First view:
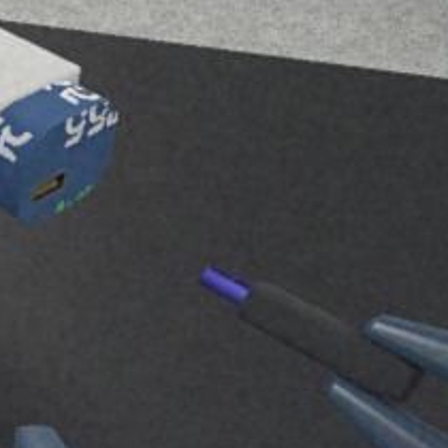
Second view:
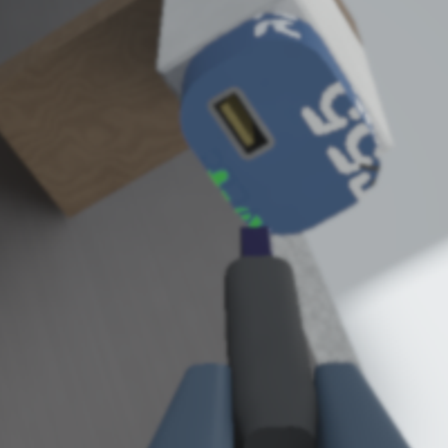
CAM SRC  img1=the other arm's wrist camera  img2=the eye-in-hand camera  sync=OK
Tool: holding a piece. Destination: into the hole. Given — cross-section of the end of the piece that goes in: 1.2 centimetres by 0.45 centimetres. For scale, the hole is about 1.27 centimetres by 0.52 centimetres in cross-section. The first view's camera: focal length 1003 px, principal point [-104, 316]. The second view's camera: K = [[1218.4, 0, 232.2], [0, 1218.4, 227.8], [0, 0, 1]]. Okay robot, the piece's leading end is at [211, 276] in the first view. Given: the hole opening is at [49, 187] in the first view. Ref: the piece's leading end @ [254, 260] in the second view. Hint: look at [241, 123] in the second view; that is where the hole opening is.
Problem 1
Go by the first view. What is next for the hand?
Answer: Twist the piece 32 deg anticlockwise, as seen from its rear end. Move the piece 0.9 mm toward the bottom of the picture. Then slide it straight in.

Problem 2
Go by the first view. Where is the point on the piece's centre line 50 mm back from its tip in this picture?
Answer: [404, 382]

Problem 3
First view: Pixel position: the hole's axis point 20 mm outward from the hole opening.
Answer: [106, 220]

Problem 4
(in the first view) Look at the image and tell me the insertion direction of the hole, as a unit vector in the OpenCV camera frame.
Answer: [-0.68, -0.51, 0.52]

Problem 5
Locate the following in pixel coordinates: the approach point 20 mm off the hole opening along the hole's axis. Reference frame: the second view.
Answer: [243, 169]

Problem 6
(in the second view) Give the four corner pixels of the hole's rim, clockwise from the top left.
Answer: [211, 104], [235, 90], [270, 142], [247, 156]

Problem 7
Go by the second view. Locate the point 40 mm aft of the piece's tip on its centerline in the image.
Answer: [272, 410]

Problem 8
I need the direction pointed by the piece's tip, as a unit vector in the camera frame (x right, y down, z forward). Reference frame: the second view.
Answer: [-0.04, -0.45, 0.89]

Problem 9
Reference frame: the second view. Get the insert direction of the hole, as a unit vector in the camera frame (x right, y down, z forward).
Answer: [-0.01, -0.48, 0.88]

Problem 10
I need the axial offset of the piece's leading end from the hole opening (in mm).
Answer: 51.8 mm

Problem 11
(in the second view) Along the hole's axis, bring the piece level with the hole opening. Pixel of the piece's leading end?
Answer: [246, 125]

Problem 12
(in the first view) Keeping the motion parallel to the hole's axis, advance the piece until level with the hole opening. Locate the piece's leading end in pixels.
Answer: [51, 184]

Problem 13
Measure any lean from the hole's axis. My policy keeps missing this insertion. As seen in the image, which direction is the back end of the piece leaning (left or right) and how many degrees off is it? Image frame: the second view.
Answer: Right, 2 degrees
